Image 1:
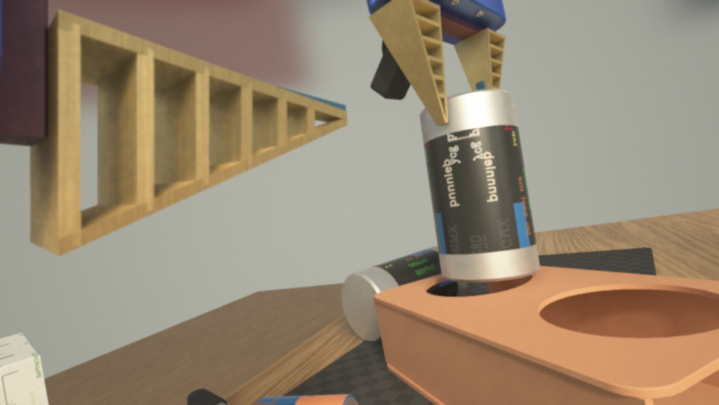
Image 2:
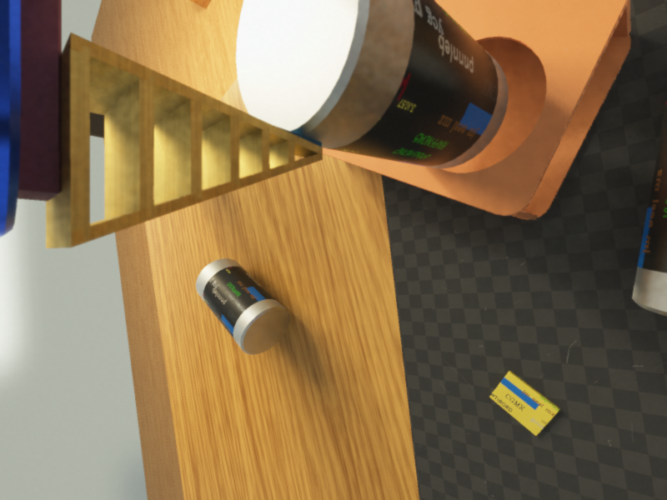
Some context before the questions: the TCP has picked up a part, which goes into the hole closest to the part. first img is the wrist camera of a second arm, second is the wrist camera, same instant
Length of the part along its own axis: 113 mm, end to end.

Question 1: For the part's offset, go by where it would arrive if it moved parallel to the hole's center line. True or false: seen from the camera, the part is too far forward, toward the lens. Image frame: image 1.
True

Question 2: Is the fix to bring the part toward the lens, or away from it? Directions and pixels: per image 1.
Away from the lens, 3.7 mm.

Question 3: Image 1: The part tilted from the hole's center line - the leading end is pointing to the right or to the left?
left

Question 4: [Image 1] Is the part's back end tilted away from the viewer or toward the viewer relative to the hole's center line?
away

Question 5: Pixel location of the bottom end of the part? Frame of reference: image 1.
x=489, y=273

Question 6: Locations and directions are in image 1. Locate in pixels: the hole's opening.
x=476, y=281

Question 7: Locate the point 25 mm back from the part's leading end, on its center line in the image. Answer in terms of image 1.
x=483, y=235

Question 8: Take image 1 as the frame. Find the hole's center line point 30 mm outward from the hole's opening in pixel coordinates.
x=467, y=237

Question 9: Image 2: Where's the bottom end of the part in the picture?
x=449, y=112

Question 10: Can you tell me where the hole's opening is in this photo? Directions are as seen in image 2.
x=470, y=107

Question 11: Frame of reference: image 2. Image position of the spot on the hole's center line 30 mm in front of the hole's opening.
x=447, y=89

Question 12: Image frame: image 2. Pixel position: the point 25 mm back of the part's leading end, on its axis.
x=427, y=101

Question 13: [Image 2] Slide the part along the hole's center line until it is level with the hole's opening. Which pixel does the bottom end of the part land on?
x=452, y=114

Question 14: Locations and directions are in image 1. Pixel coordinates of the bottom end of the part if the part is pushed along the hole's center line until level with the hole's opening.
x=490, y=281

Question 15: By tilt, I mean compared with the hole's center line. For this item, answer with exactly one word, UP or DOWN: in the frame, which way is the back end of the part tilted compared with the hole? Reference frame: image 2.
DOWN

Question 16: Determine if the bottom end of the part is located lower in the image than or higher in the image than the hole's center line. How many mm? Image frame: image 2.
1.3 mm lower

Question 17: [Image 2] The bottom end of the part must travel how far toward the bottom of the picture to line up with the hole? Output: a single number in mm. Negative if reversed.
-1.3
